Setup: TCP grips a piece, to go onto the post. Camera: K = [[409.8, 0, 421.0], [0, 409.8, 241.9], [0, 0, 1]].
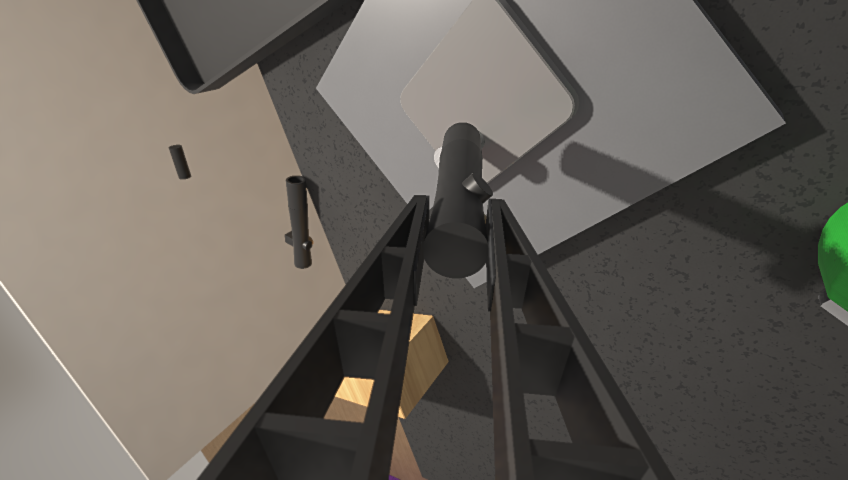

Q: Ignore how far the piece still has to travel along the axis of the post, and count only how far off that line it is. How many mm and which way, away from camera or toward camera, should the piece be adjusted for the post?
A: 14.1 mm away from the camera.

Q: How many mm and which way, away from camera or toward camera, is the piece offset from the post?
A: 14.1 mm toward the camera.

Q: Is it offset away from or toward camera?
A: Toward

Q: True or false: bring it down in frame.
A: True

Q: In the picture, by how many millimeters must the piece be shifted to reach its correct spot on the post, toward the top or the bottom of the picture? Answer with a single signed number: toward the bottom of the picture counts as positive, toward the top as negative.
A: +2.7 mm

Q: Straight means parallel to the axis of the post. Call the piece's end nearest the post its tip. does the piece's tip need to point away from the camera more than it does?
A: no

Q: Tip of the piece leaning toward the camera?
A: No

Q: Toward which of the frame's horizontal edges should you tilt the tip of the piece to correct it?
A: Toward the bottom edge
